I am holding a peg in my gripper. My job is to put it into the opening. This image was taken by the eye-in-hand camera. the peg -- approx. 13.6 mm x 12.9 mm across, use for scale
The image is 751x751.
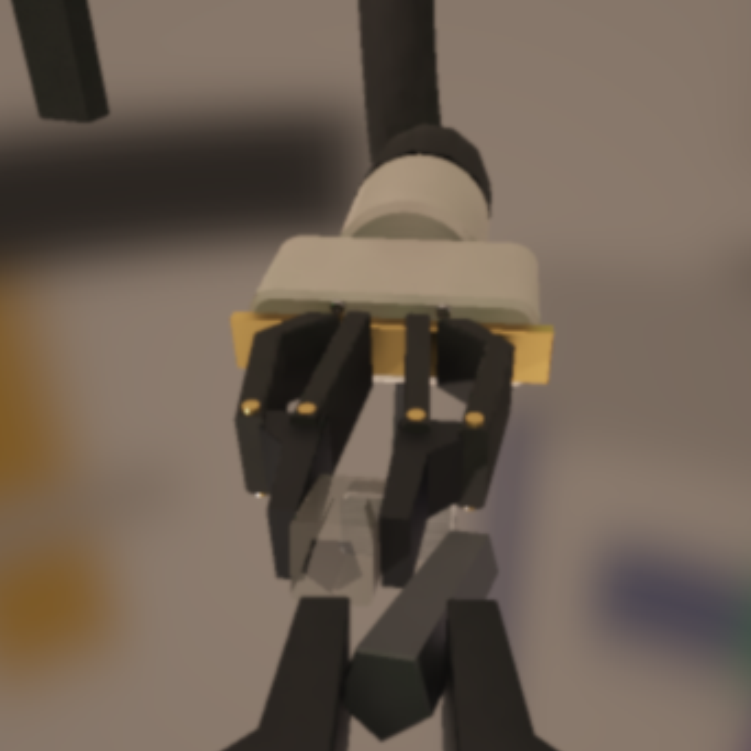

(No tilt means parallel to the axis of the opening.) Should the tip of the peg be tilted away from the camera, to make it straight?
No
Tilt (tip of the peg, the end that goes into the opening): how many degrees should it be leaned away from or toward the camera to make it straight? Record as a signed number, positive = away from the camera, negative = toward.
-9°
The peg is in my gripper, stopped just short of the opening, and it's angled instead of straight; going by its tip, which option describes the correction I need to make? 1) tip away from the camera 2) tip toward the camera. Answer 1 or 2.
2
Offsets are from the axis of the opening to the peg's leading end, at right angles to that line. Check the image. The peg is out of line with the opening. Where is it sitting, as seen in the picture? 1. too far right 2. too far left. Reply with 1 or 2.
1
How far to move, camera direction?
11.1 mm away from the camera.
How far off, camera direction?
11.1 mm too close to the camera.
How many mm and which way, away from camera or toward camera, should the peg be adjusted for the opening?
11.1 mm away from the camera.
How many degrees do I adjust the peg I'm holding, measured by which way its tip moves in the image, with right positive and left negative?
-10°
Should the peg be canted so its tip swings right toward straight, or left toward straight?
Left
